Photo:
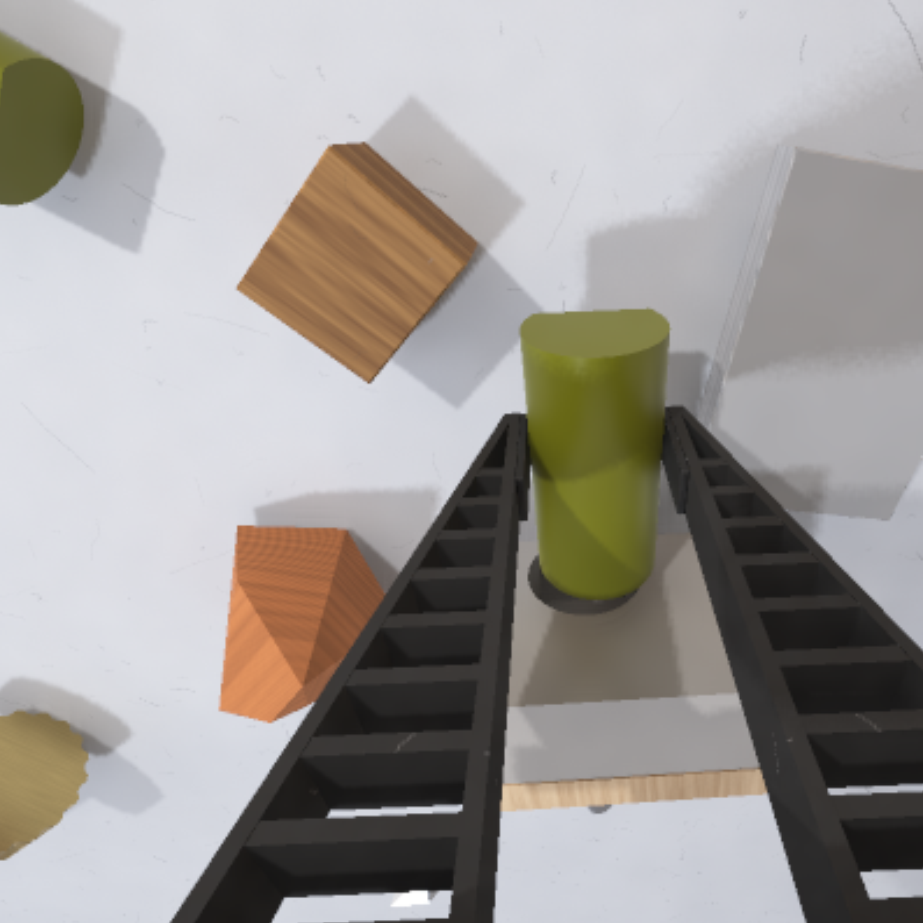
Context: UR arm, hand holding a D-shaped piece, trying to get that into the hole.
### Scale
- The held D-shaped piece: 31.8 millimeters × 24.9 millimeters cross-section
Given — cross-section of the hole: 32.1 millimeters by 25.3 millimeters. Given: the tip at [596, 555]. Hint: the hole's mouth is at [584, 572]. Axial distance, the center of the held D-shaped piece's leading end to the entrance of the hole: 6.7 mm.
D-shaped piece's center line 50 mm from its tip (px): [595, 395]
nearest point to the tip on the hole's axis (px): [584, 554]
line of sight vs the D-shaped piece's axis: 46°
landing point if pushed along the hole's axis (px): [596, 574]
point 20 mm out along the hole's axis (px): [583, 515]
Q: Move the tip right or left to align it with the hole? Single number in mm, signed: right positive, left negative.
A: -3
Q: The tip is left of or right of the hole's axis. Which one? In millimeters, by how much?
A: right, 3 mm
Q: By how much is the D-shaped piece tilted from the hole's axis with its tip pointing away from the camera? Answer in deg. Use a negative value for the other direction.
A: +4
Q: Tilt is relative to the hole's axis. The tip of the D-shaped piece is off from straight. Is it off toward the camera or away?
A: away
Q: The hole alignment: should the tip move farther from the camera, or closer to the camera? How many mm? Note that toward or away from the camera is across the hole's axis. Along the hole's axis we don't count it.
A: 0 mm
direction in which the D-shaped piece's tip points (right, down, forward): [0.04, 0.84, 0.55]
